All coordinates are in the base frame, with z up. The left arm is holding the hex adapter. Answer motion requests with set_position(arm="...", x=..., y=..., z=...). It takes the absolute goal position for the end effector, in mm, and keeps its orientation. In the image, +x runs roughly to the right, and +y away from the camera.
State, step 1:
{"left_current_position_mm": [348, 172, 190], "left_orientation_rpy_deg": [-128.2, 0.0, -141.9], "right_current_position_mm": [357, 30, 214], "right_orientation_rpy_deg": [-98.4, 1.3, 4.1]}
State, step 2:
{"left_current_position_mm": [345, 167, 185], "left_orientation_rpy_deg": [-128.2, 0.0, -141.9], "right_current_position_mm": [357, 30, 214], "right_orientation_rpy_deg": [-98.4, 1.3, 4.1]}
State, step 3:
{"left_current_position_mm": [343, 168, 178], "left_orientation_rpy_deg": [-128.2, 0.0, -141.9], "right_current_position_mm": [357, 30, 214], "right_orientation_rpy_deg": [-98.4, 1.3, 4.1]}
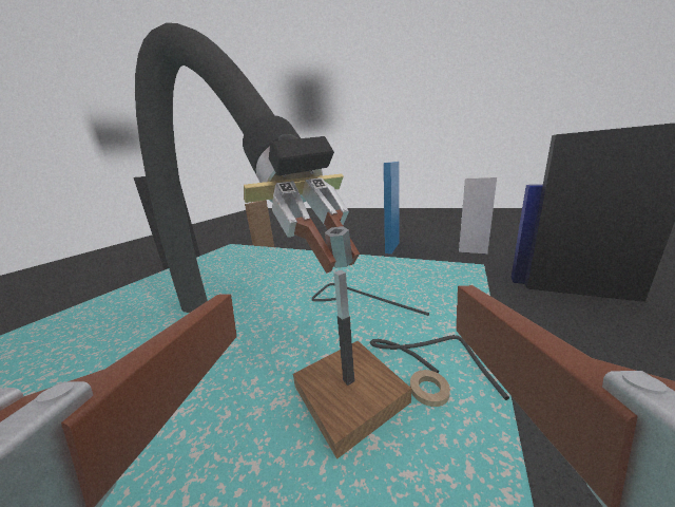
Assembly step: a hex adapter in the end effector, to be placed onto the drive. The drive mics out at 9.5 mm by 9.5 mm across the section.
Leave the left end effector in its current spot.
set_position(arm="left", x=343, y=168, z=178)
